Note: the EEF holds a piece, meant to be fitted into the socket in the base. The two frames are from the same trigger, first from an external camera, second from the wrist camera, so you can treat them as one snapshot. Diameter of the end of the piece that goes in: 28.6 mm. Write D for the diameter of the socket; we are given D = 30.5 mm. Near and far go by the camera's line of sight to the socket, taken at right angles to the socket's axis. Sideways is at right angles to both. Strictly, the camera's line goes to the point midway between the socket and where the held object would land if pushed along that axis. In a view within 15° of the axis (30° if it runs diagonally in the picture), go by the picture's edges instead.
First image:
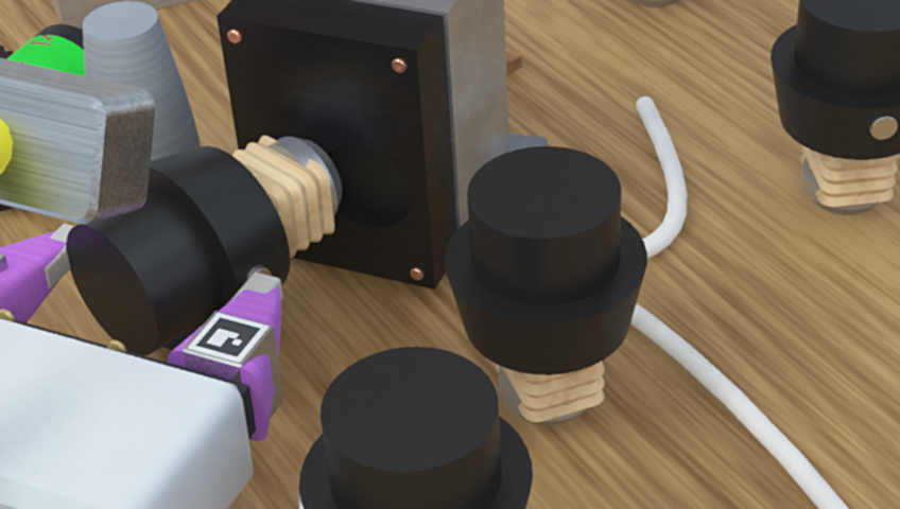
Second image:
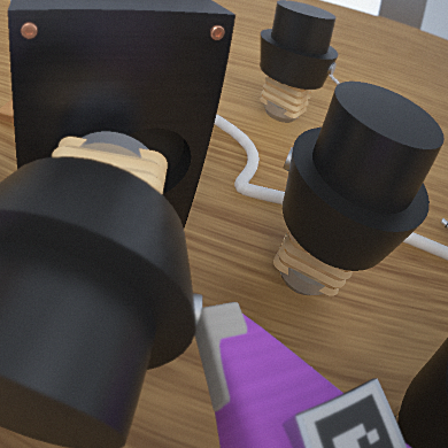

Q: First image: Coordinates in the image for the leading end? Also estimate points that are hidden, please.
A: [316, 173]
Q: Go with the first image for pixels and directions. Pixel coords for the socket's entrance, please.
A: [365, 186]
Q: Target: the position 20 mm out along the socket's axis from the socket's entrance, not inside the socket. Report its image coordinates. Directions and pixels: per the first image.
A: [337, 225]
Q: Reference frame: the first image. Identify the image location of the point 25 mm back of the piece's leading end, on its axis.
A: [252, 210]
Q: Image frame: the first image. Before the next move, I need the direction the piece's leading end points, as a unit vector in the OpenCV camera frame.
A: [0.69, -0.45, 0.56]
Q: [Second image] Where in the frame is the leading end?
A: [115, 165]
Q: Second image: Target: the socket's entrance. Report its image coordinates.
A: [147, 166]
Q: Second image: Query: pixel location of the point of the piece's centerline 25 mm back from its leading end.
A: [93, 221]
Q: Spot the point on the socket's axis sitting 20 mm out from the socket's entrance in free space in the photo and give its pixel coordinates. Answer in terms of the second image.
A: [163, 209]
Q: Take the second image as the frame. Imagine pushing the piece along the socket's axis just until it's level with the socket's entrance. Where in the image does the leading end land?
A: [112, 152]
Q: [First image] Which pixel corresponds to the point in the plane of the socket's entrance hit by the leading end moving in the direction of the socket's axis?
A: [325, 161]
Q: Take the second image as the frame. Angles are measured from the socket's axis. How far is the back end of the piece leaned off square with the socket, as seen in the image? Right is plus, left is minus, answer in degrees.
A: -20°
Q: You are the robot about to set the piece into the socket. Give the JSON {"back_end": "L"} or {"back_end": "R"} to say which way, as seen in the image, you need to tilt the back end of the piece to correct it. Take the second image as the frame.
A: {"back_end": "R"}
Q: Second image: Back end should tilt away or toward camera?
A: away
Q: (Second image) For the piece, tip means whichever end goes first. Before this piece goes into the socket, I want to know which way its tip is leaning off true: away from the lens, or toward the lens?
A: Away from the lens
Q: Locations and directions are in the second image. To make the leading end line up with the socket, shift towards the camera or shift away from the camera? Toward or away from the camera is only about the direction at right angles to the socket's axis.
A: away
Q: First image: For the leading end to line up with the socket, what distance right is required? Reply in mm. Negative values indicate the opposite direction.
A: +14.2
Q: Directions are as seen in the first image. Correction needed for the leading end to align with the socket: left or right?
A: right
